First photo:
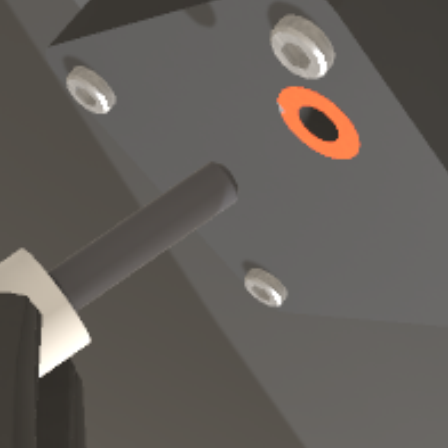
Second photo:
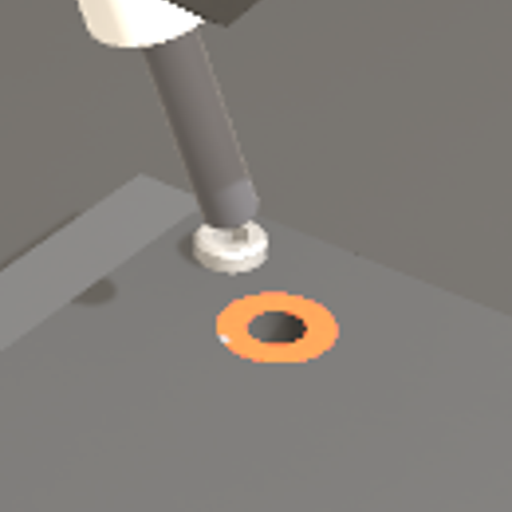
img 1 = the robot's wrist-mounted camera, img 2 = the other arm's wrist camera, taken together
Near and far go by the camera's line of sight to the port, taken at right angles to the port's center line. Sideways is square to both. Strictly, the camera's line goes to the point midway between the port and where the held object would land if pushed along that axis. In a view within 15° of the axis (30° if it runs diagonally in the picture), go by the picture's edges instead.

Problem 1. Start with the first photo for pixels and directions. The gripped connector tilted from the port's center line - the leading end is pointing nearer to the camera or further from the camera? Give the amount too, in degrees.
7 deg nearer
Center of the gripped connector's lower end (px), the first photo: (228, 177)
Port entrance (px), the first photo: (318, 123)
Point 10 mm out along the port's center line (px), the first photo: (255, 205)
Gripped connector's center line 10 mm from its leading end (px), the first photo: (134, 242)
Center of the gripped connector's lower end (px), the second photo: (233, 217)
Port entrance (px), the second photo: (276, 328)
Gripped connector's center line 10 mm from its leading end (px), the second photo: (191, 101)
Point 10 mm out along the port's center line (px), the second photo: (282, 209)
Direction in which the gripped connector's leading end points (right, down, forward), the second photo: [0.27, 0.74, 0.62]
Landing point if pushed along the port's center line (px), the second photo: (229, 327)
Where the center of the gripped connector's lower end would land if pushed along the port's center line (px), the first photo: (287, 102)
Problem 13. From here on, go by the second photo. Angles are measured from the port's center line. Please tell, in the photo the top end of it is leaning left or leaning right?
left
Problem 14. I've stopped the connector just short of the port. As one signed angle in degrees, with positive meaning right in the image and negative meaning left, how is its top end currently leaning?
-18°
